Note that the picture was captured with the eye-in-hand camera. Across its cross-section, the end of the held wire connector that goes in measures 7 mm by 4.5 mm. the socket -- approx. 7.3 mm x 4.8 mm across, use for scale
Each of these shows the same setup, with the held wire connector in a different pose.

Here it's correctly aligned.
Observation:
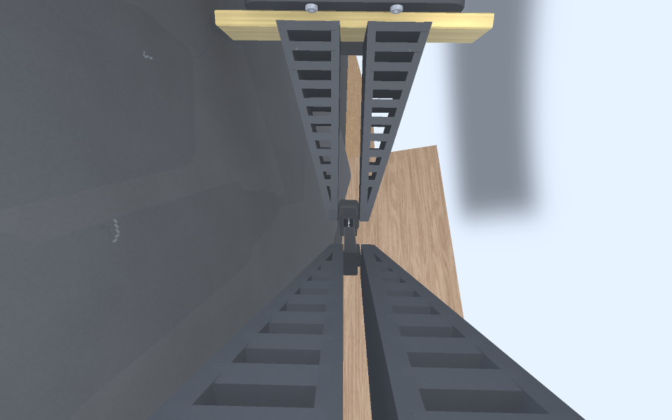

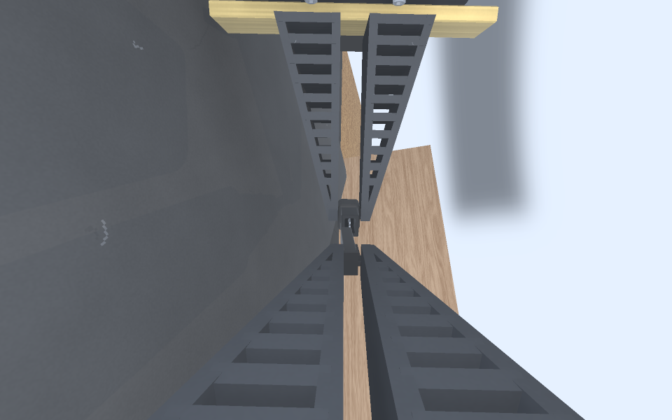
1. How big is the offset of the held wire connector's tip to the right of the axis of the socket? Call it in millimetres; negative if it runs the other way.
-2
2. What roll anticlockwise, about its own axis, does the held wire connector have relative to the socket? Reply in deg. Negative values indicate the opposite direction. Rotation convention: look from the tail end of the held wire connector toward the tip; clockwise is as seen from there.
0
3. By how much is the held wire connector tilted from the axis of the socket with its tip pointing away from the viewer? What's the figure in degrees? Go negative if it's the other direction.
0
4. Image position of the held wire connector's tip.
x=345, y=234
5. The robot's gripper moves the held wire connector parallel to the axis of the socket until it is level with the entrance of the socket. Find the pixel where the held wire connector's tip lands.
x=345, y=229
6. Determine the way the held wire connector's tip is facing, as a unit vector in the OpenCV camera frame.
[-0.04, -0.28, 0.96]
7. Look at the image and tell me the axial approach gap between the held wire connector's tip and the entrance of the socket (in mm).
6

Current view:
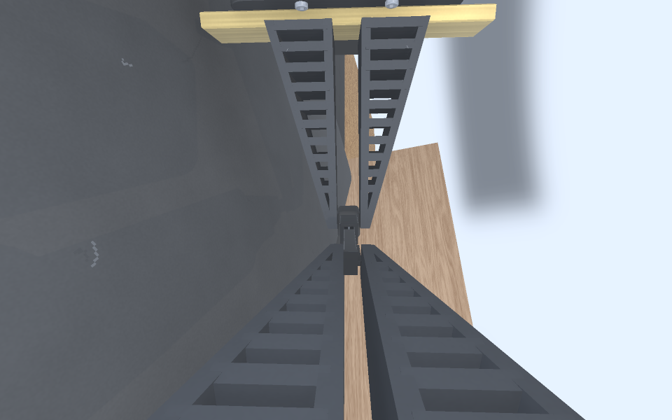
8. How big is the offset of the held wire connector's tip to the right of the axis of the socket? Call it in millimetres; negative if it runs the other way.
0
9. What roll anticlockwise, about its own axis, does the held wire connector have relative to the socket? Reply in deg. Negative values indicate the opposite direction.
-2
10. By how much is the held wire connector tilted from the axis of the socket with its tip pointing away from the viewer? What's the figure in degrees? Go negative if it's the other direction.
3
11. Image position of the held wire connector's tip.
x=349, y=236
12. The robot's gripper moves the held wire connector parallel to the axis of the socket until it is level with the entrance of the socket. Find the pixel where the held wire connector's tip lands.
x=349, y=234
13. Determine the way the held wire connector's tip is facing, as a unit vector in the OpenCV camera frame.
[0.01, -0.23, 0.97]
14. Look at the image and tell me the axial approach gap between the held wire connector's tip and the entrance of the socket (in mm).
3

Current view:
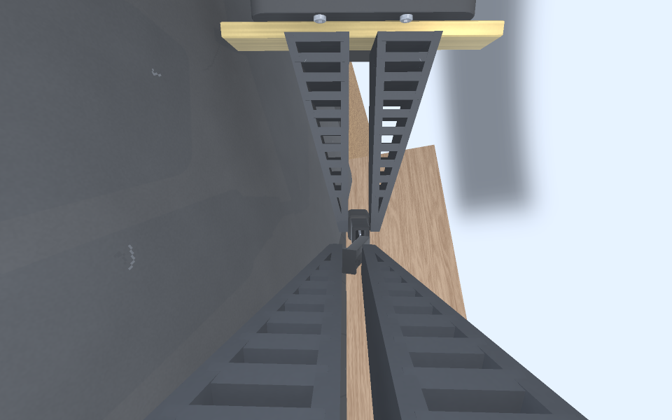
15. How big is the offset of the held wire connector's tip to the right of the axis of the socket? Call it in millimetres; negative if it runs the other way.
1
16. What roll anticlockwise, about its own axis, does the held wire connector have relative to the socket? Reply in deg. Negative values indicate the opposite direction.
-1
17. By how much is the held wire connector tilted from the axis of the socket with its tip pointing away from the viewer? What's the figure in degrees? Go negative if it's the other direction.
13
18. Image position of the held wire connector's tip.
x=364, y=243
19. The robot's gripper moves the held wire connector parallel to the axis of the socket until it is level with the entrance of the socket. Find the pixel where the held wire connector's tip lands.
x=363, y=236
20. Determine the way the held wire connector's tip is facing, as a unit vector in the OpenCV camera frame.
[0.28, -0.10, 0.96]
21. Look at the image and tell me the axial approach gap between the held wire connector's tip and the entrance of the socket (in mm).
9

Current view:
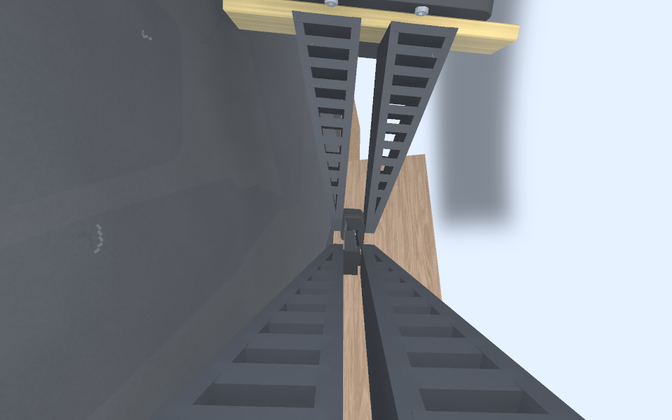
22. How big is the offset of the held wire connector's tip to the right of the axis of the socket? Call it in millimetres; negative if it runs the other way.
-2
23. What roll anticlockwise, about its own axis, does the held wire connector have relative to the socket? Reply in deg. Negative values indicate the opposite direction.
4
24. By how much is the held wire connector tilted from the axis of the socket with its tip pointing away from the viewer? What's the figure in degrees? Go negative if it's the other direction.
4
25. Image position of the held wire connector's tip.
x=349, y=238
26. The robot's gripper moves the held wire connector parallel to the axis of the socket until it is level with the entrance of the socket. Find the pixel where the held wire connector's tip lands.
x=349, y=237
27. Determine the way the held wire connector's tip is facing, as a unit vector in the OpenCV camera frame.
[0.02, -0.21, 0.98]
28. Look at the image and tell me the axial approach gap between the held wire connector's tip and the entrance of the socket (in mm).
0

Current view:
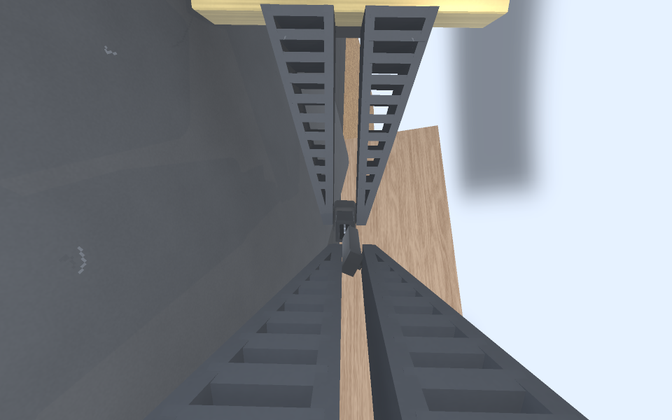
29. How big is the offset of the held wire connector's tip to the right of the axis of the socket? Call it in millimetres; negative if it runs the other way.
2
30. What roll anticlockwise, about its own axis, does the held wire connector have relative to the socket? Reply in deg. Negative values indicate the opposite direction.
-23
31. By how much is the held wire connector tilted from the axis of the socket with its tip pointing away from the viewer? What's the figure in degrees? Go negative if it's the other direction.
4
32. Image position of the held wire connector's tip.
x=350, y=234
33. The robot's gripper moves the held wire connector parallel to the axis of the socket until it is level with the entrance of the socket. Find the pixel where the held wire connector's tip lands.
x=350, y=232
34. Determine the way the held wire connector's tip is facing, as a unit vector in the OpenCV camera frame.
[0.02, -0.28, 0.96]
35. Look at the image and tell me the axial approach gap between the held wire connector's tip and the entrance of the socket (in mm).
2

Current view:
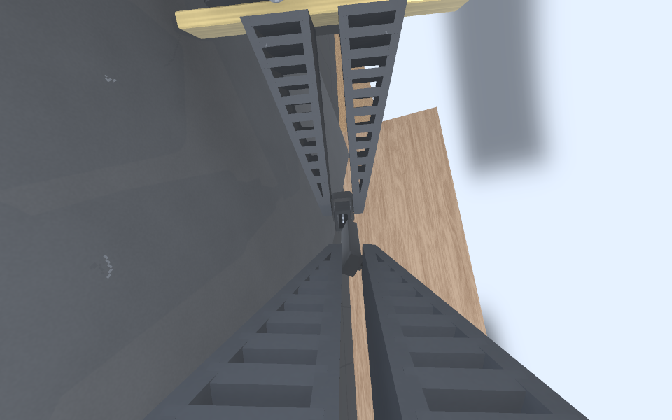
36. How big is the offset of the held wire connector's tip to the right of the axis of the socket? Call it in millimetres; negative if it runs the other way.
2
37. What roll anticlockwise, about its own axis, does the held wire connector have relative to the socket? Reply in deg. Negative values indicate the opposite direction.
-30
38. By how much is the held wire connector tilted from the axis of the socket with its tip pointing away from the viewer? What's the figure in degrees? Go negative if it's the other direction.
-2
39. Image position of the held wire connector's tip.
x=348, y=227
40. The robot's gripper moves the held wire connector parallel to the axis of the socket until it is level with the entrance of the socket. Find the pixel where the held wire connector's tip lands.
x=348, y=217
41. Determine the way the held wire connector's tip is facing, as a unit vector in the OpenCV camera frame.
[-0.01, -0.41, 0.91]
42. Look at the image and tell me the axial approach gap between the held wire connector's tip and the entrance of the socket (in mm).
11

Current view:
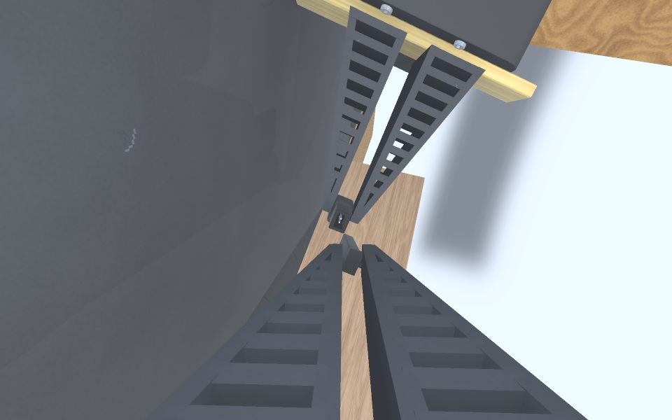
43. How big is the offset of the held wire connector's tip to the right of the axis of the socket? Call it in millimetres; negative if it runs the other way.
3
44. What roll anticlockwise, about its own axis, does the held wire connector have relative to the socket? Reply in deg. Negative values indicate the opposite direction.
-1
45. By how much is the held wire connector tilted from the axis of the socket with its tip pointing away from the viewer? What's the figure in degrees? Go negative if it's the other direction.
9
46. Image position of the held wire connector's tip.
x=345, y=242
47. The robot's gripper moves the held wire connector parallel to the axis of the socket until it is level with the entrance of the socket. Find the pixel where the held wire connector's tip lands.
x=345, y=230
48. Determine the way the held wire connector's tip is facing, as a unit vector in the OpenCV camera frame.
[-0.07, -0.13, 0.99]
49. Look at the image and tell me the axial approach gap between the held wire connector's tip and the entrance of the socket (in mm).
14
